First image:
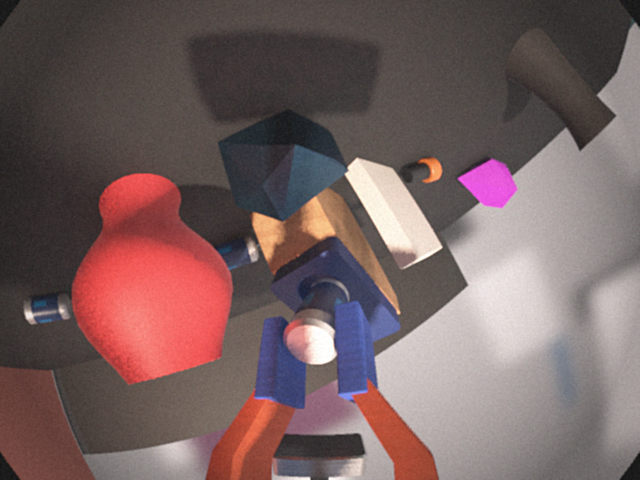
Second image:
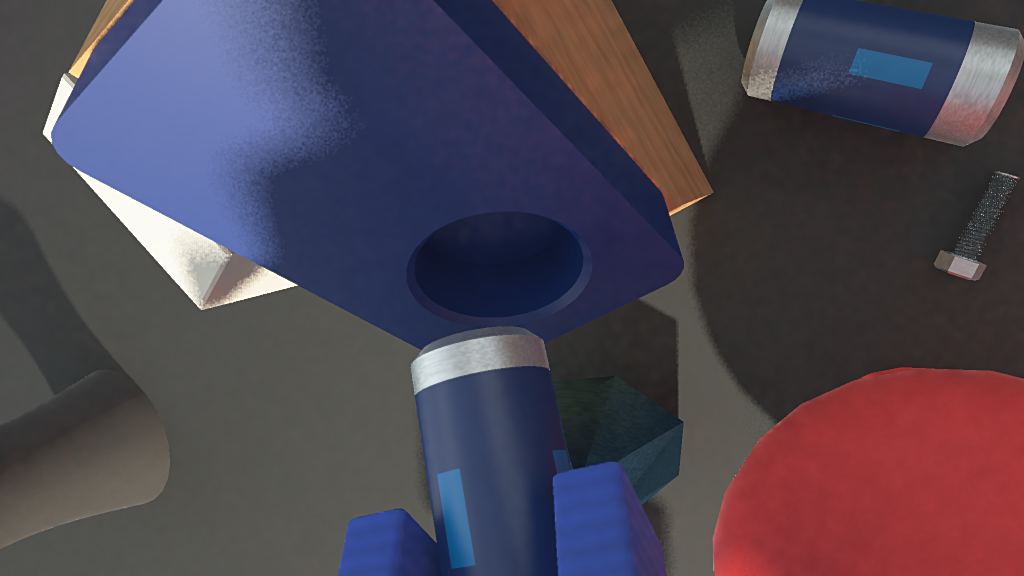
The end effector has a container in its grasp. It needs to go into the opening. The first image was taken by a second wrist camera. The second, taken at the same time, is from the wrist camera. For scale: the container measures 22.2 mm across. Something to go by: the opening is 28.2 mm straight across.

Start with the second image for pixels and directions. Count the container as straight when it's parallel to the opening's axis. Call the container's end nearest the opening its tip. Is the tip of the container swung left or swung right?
It's swung left.
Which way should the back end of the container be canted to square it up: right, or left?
It should be canted left.
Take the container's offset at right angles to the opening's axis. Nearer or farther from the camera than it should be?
farther
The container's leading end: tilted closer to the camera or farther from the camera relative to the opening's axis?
closer
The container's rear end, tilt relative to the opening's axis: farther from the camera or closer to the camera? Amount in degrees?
18 degrees farther
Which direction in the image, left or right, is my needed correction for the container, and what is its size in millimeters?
Right, 4.8 mm
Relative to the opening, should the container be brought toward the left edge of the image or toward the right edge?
It should be brought toward the right edge.
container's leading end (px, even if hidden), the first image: (328, 296)
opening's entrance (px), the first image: (321, 293)
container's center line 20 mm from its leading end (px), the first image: (322, 313)
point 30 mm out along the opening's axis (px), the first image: (317, 333)
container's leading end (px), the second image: (475, 344)
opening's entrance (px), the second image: (500, 275)
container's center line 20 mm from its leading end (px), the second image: (498, 466)
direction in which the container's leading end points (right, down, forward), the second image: [-0.19, -0.93, 0.31]
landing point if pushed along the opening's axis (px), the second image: (473, 301)
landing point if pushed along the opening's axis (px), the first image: (329, 285)
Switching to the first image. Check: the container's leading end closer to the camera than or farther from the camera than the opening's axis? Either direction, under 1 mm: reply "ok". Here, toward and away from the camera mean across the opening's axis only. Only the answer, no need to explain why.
closer
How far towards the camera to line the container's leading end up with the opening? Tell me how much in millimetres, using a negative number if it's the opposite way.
-7.0
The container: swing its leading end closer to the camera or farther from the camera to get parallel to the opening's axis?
closer
